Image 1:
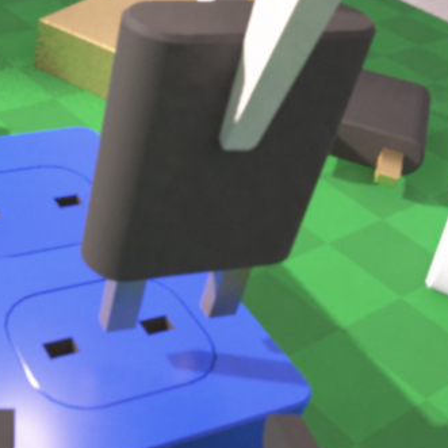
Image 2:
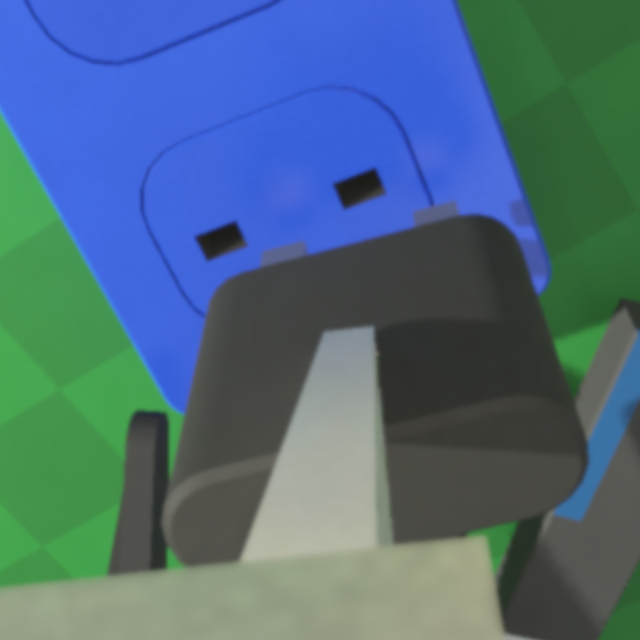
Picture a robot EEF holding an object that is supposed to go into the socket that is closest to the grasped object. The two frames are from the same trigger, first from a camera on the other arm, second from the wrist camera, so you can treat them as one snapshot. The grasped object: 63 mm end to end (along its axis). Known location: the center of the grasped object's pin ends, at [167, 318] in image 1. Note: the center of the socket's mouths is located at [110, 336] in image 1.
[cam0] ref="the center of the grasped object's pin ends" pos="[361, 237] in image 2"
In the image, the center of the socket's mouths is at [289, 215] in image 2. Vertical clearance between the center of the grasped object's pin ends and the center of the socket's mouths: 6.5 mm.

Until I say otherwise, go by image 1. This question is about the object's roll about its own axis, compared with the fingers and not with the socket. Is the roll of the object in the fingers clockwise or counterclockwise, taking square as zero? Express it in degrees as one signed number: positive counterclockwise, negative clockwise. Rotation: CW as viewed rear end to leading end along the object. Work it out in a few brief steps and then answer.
Across its leading end, its midline runs from [101, 327] to [230, 310]
Square in the fingers, that would run from [98, 319] to [235, 317]
So it's rolled about 9° counterclockwise
Answer: 9

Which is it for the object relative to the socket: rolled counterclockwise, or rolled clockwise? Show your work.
Across its leading end, its midline runs from [101, 327] to [230, 310]
Matched to the socket, that would run from [104, 333] to [226, 304]
So it's rolled about 6° clockwise
Answer: Clockwise
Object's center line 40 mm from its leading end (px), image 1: [216, 146]
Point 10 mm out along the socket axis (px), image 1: [118, 300]
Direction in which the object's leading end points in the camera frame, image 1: [-0.10, 0.78, 0.61]
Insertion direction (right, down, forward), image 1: [-0.10, 0.77, 0.63]
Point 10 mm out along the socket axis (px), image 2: [287, 243]
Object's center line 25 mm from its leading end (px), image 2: [365, 317]
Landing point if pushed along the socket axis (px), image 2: [361, 218]
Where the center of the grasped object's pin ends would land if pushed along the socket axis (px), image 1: [161, 341]
